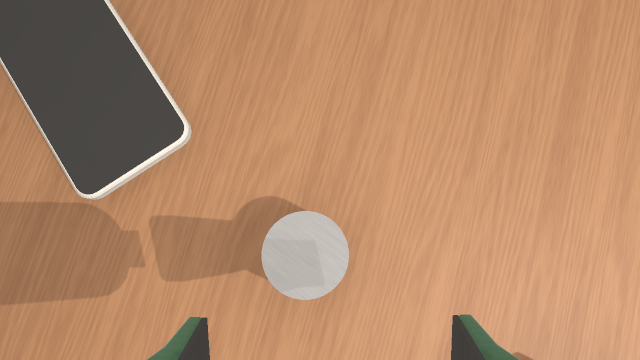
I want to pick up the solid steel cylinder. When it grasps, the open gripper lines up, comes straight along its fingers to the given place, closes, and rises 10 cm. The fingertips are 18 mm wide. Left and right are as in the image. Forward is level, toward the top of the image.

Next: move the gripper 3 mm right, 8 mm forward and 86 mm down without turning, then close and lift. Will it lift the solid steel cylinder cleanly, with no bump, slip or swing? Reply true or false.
false

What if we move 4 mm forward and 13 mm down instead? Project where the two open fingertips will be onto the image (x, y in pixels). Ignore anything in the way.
(220, 323) and (439, 321)

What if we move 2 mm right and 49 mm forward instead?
(221, 187) and (449, 184)

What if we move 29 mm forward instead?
(213, 248) and (446, 246)

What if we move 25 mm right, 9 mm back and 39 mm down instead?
(298, 349) and (490, 347)

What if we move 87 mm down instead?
(254, 310) and (404, 309)

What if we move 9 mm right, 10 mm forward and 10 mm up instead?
(232, 314) and (490, 312)

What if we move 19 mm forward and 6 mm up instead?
(206, 283) and (453, 280)
